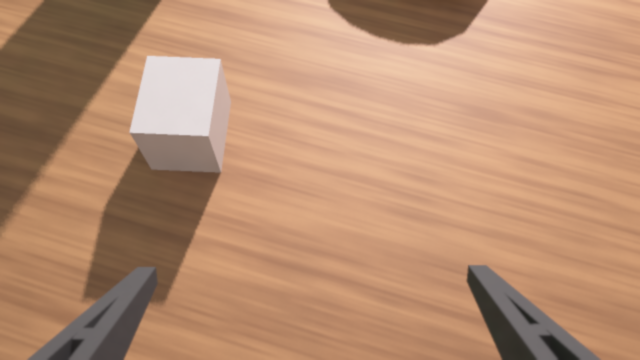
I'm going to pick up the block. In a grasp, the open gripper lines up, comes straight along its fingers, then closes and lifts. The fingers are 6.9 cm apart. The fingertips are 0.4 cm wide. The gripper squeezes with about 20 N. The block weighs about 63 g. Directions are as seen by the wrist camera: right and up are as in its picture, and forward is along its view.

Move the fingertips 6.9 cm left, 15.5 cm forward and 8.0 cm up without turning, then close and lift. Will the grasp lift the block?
No

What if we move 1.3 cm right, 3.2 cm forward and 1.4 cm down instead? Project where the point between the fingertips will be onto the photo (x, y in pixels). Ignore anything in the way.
(361, 303)

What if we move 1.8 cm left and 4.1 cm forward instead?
(255, 249)

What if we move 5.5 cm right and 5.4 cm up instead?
(560, 30)
